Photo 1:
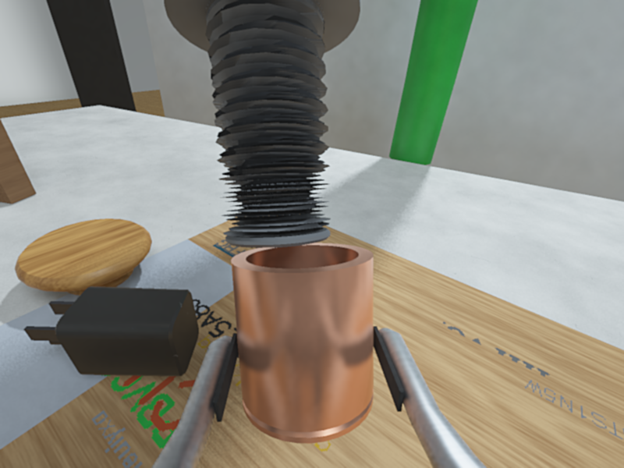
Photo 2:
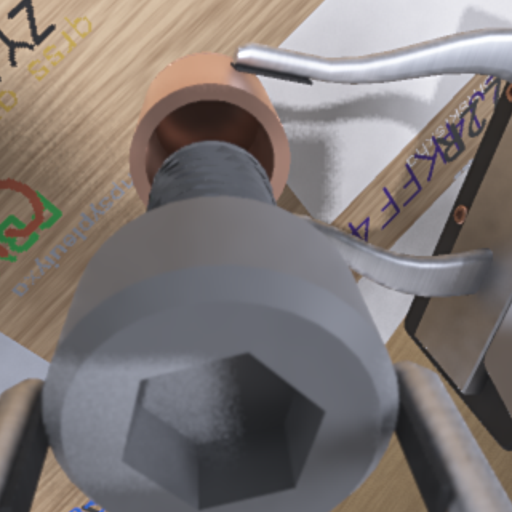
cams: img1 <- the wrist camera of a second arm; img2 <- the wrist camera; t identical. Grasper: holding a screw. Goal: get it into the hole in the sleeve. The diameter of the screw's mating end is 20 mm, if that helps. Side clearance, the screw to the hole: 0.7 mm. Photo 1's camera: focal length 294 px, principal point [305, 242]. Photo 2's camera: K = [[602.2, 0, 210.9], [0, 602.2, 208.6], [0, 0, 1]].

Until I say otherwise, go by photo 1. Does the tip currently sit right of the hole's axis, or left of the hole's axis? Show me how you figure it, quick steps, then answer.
Tip at [278, 239], hole at [302, 254]
Gap along the axis ≈ 3.3 mm
Pushed straight in, it lands at [279, 256]
Its miss has a component of 22.6 px left
Scale that way ≈ 5.27 px/mm
Offset = 22.6 / 5.27 = 4.3 mm
=> left

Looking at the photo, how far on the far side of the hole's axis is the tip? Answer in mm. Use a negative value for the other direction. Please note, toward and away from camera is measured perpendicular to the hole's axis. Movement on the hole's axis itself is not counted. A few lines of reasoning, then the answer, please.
Photo 1: tip at [278, 239], hole at [302, 254]
Photo 2: tip at [210, 195], hole at [209, 163]
Let g be the gap along the axis, d the offset away from photo 1's camera, and s the offset to the right in photo 1
s ≈ -4.3 mm
In photo 1 it looks 3.0 mm out along the axis: 0.98 g + 0.2 d + 0.01 s = 3.0
In photo 2 it looks -0.2 mm across the axis (right is positive): -0.96 d + 0.26 s = -0.2
Solving: g = 3.3 mm, d = -1.0 mm
=> -1.0

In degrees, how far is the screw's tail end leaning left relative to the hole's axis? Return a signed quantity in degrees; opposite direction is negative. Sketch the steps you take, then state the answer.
Tip at [278, 239]
30 mm back along its center line: [268, 65]
If it were straight, that would be at [269, 64]
The difference has a component of 0.9 px left
At about 5.9 px/mm, that's 0.9 / 5.9 = 0.2 mm
Its tail end leans asin(0.2 / 30) = 0° that way
=> 0
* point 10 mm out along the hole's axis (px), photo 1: [300, 202]
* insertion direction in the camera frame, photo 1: [0.04, 0.99, 0.16]
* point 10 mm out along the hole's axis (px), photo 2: [211, 186]
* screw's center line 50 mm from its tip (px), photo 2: [221, 419]
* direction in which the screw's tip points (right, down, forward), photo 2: [-0.02, -0.41, 0.91]
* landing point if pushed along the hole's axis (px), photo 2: [210, 188]
